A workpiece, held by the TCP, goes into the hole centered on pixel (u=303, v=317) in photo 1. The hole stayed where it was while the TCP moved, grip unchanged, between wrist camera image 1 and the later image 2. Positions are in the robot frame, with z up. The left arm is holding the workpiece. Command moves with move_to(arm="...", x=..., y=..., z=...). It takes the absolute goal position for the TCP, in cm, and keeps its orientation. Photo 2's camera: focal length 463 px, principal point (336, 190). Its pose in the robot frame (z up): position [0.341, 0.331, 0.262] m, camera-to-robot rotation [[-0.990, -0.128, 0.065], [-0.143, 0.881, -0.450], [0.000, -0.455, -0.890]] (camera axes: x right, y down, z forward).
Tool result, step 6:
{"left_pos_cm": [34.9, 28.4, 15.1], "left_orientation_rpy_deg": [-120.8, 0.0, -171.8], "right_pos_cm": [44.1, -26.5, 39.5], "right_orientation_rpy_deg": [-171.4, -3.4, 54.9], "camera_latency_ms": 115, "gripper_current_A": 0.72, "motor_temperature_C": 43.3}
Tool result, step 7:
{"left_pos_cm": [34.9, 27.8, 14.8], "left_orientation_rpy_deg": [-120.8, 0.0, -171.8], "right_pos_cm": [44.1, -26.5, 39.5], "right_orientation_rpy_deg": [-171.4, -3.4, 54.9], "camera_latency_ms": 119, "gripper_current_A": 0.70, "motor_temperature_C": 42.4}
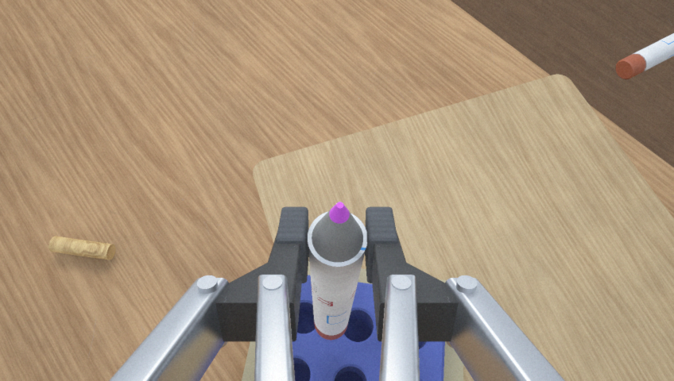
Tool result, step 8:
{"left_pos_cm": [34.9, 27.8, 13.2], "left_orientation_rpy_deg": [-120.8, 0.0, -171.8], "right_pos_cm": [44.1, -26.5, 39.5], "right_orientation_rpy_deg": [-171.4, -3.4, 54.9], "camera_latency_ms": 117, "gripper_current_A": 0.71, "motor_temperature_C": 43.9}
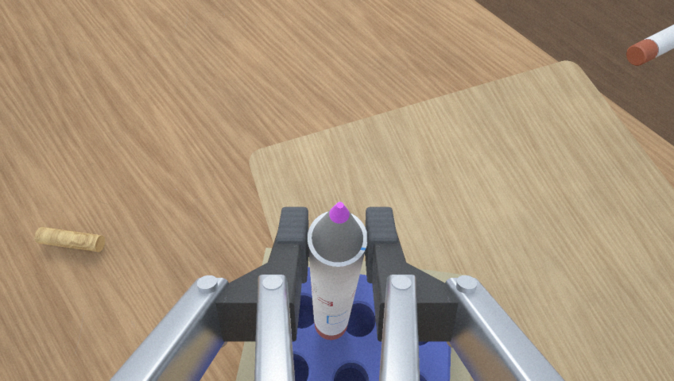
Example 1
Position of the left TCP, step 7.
[34.9, 27.8, 14.8]

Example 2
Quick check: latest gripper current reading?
0.71 A

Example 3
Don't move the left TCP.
move_to(arm="left", x=34.9, y=27.8, z=13.2)
